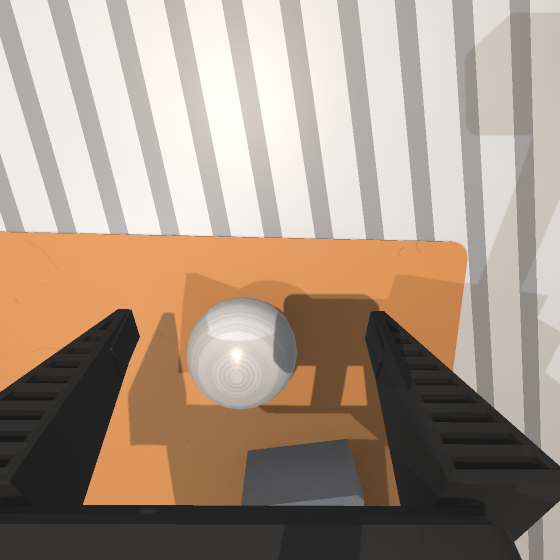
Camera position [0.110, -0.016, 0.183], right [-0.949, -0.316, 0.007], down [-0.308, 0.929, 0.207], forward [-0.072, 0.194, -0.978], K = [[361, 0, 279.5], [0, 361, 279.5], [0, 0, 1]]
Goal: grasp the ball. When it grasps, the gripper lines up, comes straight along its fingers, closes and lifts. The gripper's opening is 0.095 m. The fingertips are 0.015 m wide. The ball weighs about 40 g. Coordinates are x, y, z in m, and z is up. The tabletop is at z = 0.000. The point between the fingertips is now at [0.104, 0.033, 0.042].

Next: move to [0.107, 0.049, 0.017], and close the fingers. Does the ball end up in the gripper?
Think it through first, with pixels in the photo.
Open fingertips: [142, 334] and [338, 335]
Their height above the table: 0.017 m
Way in: clear.
The fingers overlap it by 0.035 m from their tips.
Width at the pads: 0.050 m
Once gripped, the pads press on it head-on.
Weight: about 40 g
Center of mass: [242, 351]
The pads can hold that.
Answer: Yes.

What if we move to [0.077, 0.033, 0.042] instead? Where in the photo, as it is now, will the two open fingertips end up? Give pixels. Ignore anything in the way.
[199, 342] and [427, 344]

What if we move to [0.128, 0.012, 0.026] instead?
[107, 251] and [325, 253]

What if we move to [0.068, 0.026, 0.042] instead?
[226, 332] and [455, 334]
